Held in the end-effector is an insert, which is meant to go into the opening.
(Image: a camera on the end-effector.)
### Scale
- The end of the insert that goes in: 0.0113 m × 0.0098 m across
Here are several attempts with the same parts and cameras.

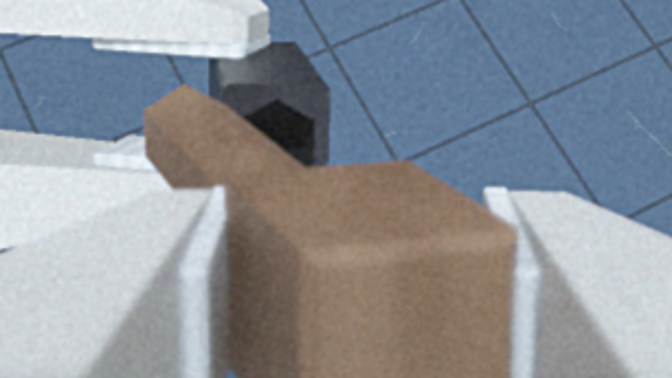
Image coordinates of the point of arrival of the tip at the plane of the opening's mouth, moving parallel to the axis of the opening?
[183, 117]
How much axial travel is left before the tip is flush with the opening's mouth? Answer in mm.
Hard to tell from nearly end-on: probably 4 to 22 mm. A look from the side would help.

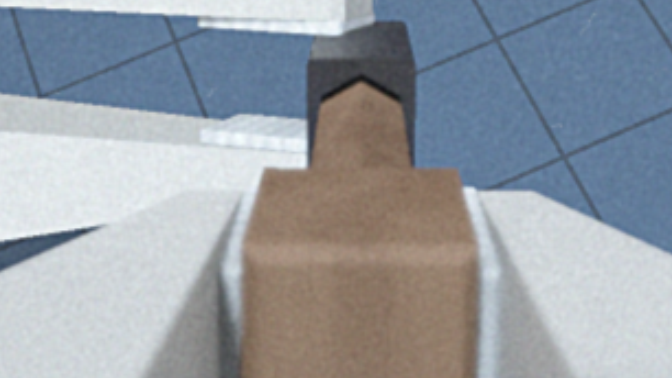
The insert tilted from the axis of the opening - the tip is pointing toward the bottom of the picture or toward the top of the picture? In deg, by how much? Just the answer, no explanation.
0.0 degrees
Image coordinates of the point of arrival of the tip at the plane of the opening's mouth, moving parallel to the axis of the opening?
[361, 118]
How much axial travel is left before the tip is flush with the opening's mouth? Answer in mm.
Hard to tell from nearly end-on: probably 2 to 19 mm. A look from the side would help.

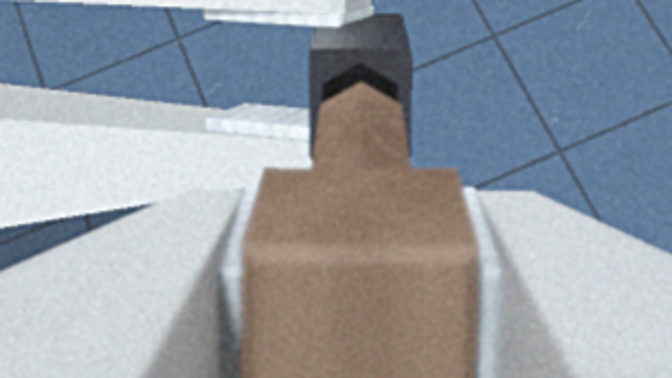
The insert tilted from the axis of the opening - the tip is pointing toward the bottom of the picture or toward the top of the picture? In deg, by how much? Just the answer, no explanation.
0.0 degrees
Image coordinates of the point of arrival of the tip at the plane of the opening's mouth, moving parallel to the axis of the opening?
[361, 105]
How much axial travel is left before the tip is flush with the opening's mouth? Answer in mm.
Hard to tell from nearly end-on: probably 10 to 28 mm. A look from the side would help.

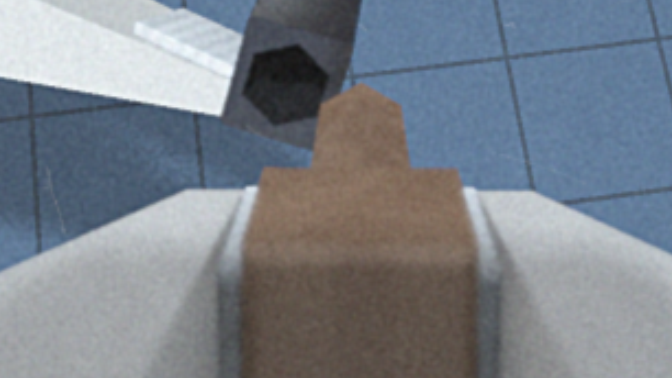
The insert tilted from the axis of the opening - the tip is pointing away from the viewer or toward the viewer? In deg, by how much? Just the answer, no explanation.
Away, 9.9 degrees
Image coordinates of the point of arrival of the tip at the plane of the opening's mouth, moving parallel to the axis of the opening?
[363, 108]
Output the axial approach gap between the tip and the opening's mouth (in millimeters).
6.5 mm

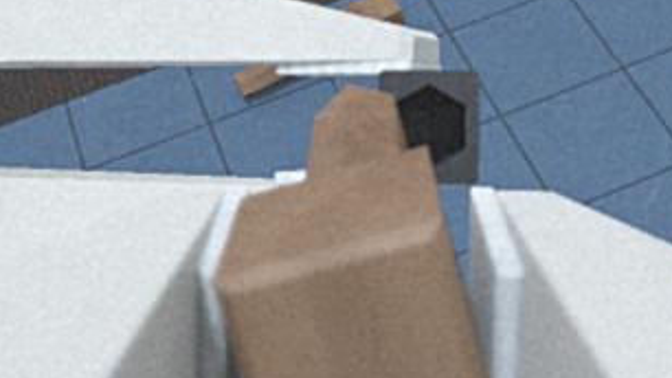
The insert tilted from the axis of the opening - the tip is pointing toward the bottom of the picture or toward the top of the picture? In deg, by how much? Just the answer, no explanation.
Up, 11.7 degrees
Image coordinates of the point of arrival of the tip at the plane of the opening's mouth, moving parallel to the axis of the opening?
[366, 126]
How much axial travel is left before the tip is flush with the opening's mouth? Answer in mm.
Hard to tell from nearly end-on: probably 12 to 31 mm. A look from the side would help.

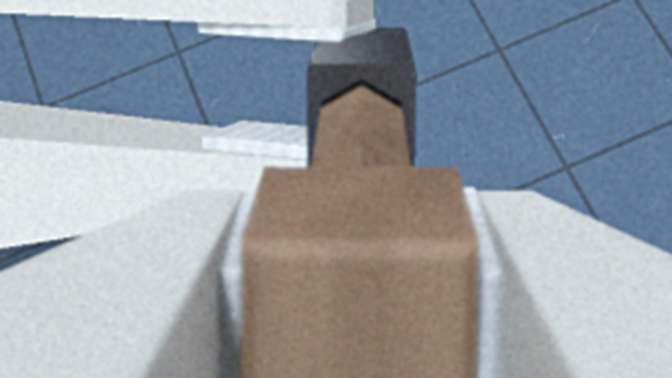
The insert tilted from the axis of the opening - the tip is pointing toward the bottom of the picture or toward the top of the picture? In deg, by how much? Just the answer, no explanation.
Down, 0.1 degrees
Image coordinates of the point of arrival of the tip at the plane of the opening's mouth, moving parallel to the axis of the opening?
[361, 124]
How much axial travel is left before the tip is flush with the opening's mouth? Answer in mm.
Hard to tell from nearly end-on: probably 2 to 19 mm. A look from the side would help.
